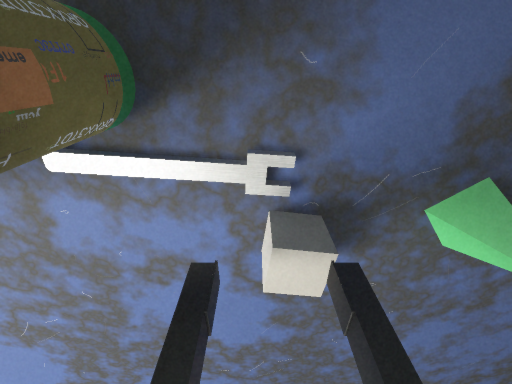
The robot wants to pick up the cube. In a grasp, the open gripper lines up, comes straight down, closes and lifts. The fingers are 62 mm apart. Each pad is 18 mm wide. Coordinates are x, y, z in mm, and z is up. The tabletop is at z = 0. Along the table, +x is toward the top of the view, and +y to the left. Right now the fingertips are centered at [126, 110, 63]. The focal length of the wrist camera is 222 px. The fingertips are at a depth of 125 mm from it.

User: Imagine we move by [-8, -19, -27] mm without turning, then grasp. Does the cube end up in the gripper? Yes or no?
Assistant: Yes

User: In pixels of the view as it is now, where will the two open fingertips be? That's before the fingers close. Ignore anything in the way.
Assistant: [253, 248] and [343, 248]

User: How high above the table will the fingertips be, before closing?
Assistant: 36 mm

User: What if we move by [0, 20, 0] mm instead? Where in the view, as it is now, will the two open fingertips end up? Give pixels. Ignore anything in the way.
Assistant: [183, 271] and [293, 271]

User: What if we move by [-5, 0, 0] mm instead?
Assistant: [219, 277] and [327, 277]
